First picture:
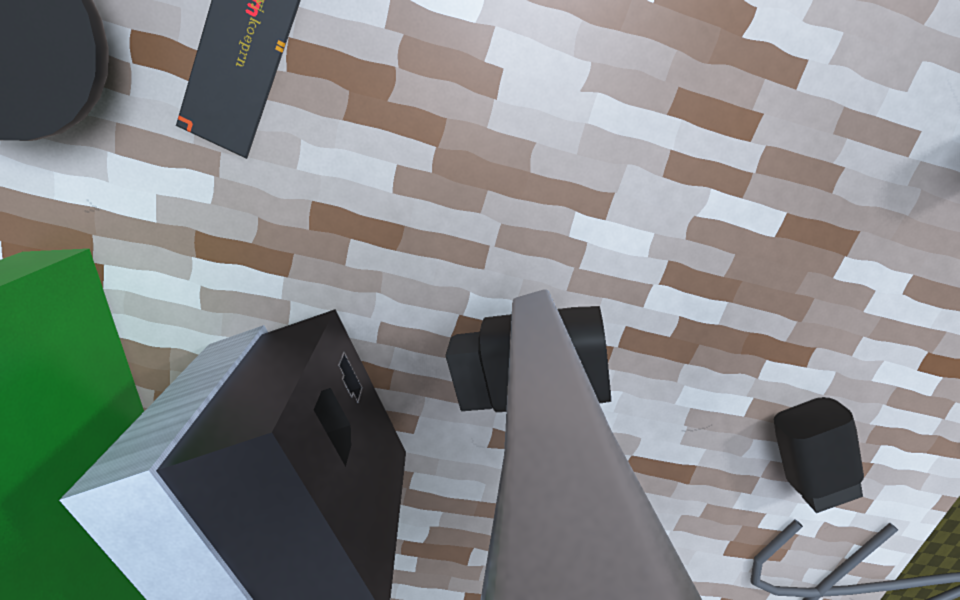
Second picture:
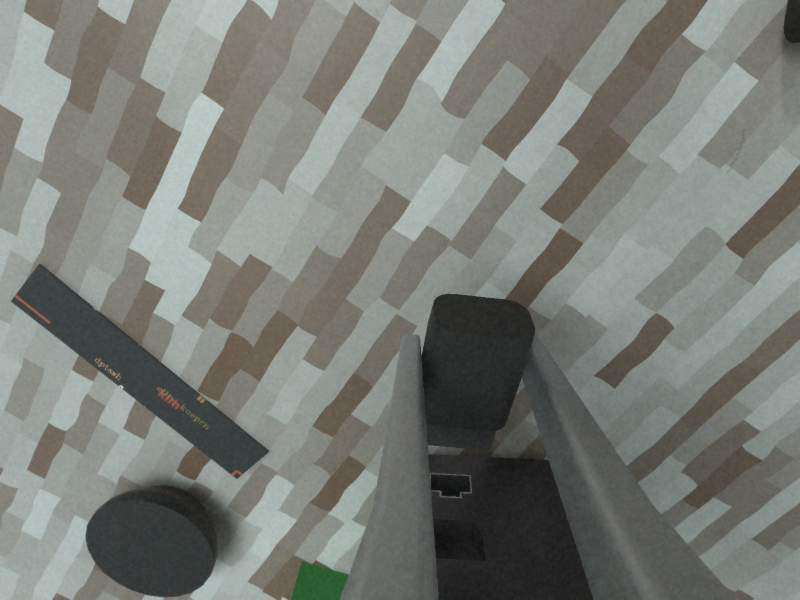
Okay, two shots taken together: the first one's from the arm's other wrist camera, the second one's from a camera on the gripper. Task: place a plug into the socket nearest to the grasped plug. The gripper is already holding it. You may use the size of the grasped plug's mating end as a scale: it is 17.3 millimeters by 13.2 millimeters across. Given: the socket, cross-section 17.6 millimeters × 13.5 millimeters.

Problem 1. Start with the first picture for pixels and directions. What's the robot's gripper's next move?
Tilt the plug's back end 12° up in the image and 6° farther from the camera, pivoting on its tip. Roll it 4° clockwise, as seen from its back end. Move the plug 3.3 mm down in the image and 5.1 mm closer to the camera. Then slide it straight in.
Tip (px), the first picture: [456, 368]
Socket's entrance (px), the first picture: [335, 422]
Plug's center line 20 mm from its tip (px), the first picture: [535, 360]
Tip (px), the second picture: [454, 428]
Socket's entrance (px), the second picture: [451, 538]
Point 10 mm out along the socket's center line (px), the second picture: [452, 510]
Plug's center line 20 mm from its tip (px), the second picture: [468, 372]
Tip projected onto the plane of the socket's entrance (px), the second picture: [449, 521]
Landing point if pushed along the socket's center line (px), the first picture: [339, 407]
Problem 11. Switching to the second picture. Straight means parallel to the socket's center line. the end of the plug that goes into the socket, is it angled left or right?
left
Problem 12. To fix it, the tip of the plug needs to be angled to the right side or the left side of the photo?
It needs to be angled to the right side.
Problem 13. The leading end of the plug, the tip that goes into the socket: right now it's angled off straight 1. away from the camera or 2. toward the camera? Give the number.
1
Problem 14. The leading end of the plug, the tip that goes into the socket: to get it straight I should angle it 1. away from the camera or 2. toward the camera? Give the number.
2
